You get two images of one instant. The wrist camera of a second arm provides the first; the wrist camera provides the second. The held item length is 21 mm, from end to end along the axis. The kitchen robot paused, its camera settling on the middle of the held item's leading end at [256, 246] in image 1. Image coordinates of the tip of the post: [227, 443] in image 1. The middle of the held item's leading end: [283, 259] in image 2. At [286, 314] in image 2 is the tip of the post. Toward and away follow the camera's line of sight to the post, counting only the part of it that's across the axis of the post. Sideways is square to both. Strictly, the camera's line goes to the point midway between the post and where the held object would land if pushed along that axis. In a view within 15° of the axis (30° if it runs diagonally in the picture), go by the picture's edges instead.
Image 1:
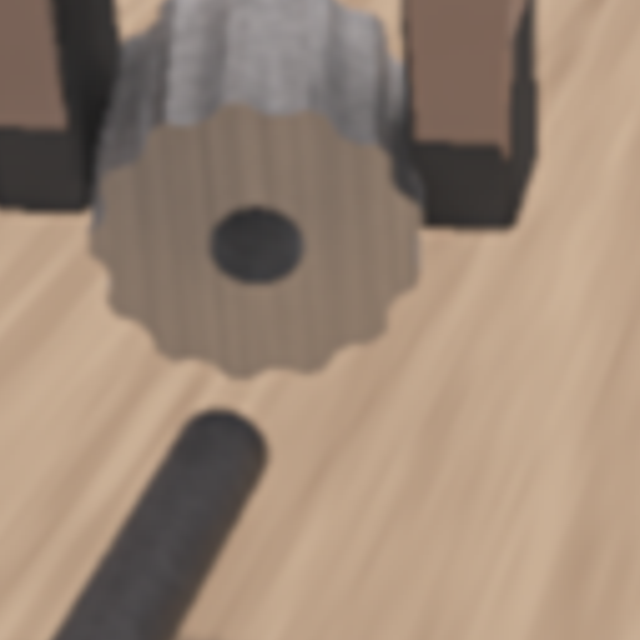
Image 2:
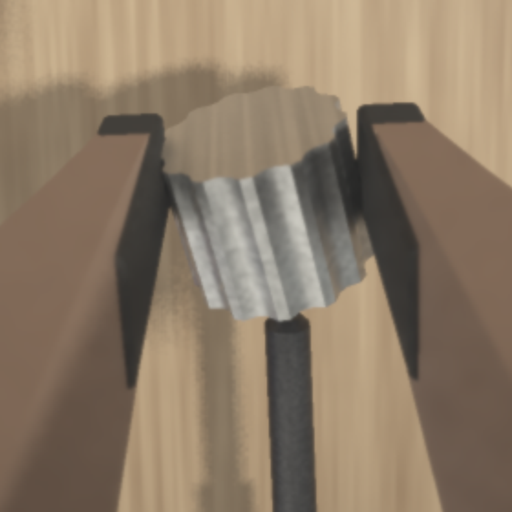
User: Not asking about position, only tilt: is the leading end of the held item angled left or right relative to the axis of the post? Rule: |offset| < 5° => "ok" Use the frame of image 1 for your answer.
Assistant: right
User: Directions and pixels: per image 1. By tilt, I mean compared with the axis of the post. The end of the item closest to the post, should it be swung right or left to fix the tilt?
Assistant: It should be swung left.
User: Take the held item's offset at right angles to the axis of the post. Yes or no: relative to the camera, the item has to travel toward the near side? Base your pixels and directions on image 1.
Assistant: No
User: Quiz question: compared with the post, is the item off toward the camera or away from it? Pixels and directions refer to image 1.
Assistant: Toward it
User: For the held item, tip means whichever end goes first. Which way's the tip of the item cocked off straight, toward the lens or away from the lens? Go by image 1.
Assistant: Away
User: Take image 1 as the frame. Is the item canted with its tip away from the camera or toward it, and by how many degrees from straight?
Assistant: Tip away from the camera, 5°
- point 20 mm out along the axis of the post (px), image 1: [285, 342]
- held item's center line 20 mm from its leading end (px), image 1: [261, 116]
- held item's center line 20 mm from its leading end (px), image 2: [250, 137]
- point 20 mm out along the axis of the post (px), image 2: [281, 192]
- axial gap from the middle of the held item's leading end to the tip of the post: 13.5 mm
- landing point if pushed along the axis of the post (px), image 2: [287, 348]
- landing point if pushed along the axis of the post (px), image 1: [215, 310]
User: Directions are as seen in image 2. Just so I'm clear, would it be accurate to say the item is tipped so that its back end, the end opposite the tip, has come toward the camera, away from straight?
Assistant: Yes
